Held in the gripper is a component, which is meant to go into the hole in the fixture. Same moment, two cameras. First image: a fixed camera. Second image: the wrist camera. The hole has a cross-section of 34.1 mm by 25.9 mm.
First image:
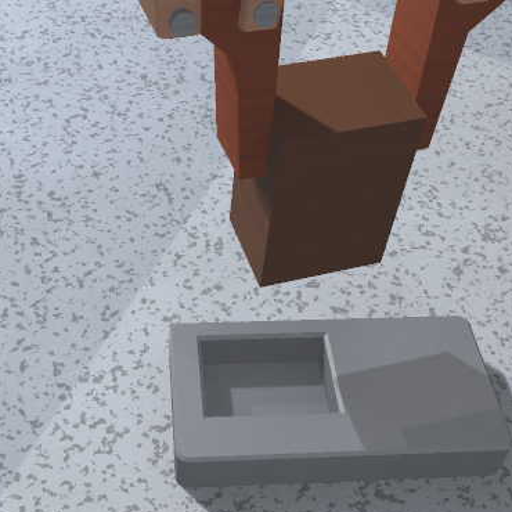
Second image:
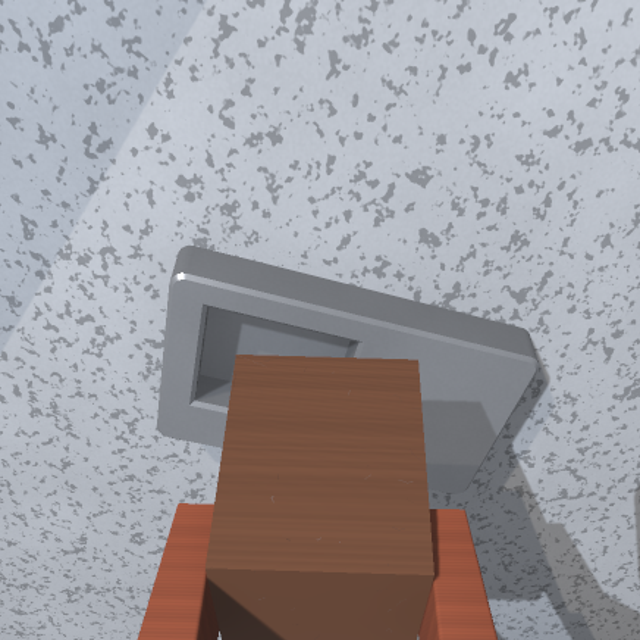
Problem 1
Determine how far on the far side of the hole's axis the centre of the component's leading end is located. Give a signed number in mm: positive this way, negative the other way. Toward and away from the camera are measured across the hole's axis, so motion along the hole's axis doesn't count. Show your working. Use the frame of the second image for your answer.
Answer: The second image: leading end at (325, 407), hole at (272, 375)
The first image: leading end at (304, 240), hole at (268, 372)
Let g be the gap along the axis, d the offset away from the second image's camera, and s the offset to the right in the second image
s ≈ 11.4 mm
In the second image it looks 4.6 mm out along the axis: 0.59 g + 0.8 d - 0.05 s = 4.6
In the first image it looks 34.2 mm out along the axis: 0.64 g - 0.71 d + 0.29 s = 34.2
Solving: g = 30.5 mm, d = -16.0 mm
Answer: -16.0

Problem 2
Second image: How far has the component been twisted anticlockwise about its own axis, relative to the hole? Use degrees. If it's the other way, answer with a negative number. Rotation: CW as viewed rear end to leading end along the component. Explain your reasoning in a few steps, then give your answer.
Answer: Across its leading end, its midline runs from (241, 404) to (410, 409)
Matched to the hole, that would run from (242, 389) to (405, 423)
So it's rolled about 13° anticlockwise
Answer: 13

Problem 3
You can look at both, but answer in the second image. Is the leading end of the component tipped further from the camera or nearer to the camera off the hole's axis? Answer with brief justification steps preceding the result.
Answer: If it were straight, the component would be seen about 39° from end-on
It's seen about 44° from end-on
Its rear end leans 44 - 39 = 5° further from the camera, so its leading end points nearer to the camera
Answer: Nearer
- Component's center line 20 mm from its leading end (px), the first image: (316, 181)
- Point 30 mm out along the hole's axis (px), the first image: (279, 292)
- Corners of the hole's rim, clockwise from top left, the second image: (206, 309), (358, 344), (329, 431), (193, 403)
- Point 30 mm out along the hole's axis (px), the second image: (264, 464)
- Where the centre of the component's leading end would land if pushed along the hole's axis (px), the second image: (327, 317)
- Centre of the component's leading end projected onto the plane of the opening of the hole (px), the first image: (291, 322)
